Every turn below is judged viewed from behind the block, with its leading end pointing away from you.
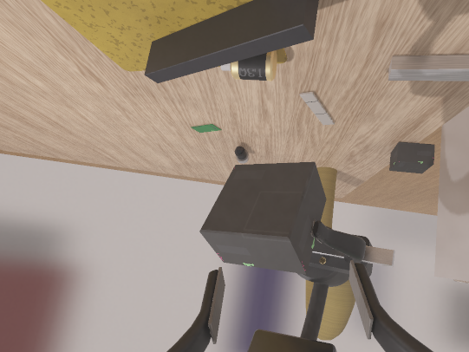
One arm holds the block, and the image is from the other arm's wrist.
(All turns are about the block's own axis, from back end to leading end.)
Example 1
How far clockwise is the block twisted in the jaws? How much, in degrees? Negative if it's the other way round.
2
